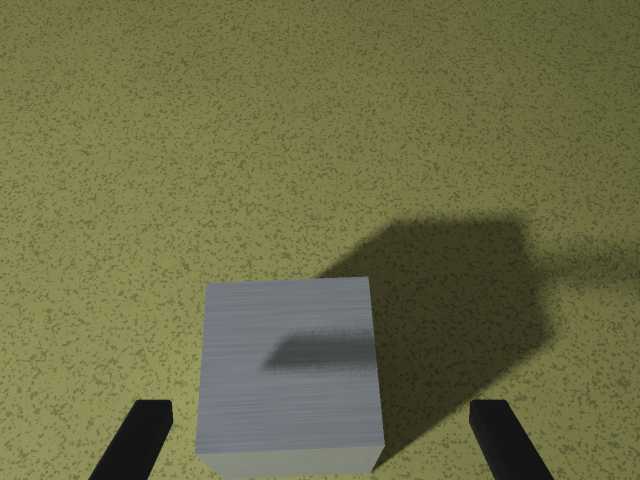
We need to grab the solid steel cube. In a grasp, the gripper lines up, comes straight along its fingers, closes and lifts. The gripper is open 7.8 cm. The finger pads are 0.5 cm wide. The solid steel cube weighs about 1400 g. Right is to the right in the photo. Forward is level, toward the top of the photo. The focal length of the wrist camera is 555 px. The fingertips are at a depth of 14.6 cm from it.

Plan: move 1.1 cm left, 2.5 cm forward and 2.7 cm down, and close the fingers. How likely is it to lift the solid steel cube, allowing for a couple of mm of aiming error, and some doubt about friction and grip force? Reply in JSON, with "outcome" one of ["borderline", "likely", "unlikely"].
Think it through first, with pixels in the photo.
Open fingertips: (168, 355) and (405, 355)
Their height above the table: 5.2 cm
Way in: clear.
The fingers overlap it by 0.8 cm from their tips.
Width at the pads: 5.6 cm
Once gripped, the pads press on it head-on.
Weight: about 1400 g
Center of mass: (292, 382)
The pads can hold that.
Answer: {"outcome": "likely"}

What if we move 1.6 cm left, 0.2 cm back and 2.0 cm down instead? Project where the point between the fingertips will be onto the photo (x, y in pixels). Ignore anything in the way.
(265, 434)

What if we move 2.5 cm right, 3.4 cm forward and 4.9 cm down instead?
(387, 350)
